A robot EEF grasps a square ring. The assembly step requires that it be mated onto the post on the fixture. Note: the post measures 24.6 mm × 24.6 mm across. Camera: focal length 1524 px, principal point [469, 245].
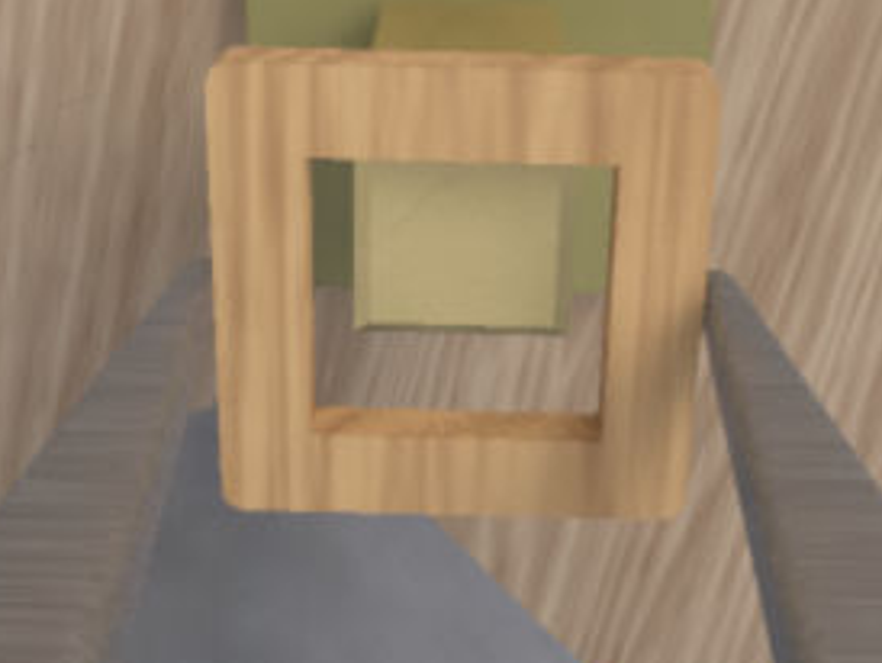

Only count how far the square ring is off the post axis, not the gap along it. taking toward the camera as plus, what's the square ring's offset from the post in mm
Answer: -1.9 mm
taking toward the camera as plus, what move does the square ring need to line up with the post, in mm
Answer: +1.9 mm
